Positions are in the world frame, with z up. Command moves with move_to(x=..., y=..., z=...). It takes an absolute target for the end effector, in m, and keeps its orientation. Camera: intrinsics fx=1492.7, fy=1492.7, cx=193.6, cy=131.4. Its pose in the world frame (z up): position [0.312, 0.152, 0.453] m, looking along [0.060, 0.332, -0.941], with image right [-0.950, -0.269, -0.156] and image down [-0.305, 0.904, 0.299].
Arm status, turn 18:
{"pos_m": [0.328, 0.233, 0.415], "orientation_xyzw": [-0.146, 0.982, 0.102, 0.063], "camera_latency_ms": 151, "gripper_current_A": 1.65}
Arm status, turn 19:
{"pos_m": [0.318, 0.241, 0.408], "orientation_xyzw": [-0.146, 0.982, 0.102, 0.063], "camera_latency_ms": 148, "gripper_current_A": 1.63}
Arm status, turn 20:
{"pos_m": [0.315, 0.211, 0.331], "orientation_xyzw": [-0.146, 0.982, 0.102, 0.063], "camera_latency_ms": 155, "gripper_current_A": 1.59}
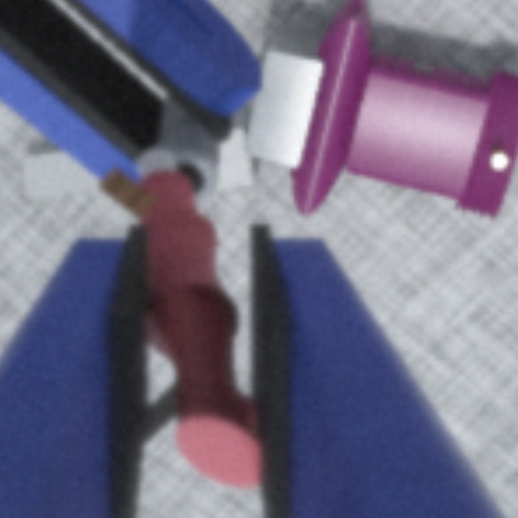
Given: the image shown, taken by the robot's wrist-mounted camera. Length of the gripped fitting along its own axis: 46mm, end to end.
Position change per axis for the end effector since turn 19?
[-0.003, -0.030, -0.077]
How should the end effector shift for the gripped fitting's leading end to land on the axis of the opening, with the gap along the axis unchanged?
move_to(x=0.312, y=0.213, z=0.330)
